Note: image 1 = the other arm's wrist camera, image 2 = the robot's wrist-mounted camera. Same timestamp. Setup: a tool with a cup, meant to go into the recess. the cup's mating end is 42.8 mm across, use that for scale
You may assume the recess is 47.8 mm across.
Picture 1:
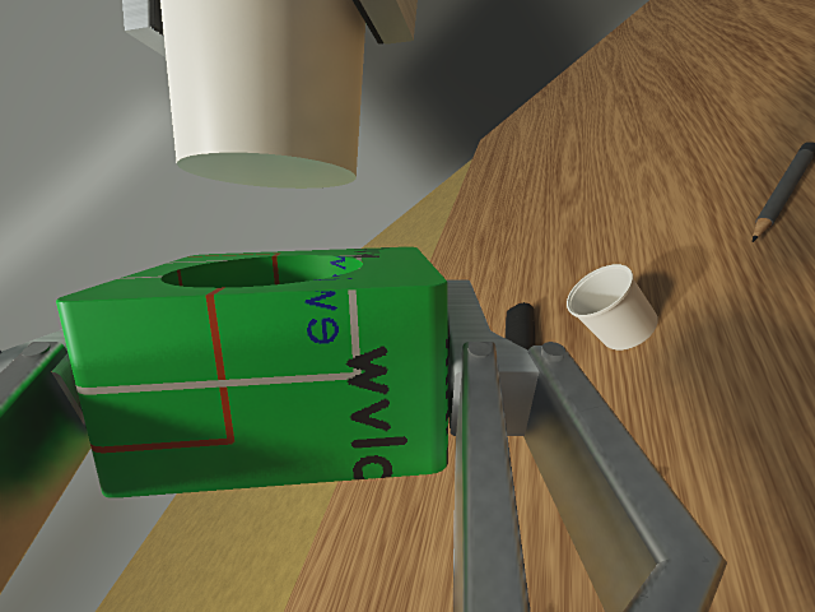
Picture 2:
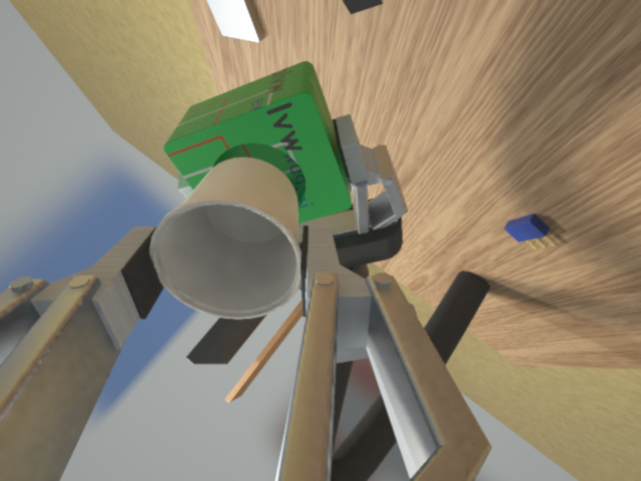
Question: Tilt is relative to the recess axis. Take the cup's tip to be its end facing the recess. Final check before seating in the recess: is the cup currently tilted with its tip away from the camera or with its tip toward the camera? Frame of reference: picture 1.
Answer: It is tilted with its tip 7° toward the camera.

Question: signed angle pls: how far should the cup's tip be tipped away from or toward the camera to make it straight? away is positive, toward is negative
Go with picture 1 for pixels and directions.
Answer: +7°

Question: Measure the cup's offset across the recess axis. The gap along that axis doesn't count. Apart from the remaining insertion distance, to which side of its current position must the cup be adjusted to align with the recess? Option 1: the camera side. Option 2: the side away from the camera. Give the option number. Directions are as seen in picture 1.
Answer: 1

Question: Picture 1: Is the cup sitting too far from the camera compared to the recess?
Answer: Yes

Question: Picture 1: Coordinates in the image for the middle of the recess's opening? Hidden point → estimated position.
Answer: (268, 268)

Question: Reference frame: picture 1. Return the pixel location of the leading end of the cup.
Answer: (271, 173)

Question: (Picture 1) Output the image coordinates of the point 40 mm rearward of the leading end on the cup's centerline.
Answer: (269, 6)

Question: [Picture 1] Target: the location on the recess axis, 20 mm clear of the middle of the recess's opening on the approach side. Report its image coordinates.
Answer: (259, 185)

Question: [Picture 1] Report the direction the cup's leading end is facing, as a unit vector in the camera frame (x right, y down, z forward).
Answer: [-0.02, 0.99, 0.10]

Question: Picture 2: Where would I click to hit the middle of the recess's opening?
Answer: (259, 186)

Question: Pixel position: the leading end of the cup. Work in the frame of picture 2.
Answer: (249, 203)

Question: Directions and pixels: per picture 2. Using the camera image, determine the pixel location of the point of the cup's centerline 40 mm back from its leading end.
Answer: (231, 259)

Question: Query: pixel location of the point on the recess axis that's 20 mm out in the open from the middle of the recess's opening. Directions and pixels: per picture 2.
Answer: (253, 211)

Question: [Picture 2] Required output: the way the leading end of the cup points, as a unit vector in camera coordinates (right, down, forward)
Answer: [-0.01, -0.57, 0.82]

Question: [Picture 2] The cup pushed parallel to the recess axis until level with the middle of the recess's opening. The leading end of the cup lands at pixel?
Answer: (256, 174)

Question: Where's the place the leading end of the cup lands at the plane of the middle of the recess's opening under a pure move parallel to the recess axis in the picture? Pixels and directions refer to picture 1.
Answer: (281, 263)

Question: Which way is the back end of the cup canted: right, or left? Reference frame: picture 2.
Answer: It's canted left.
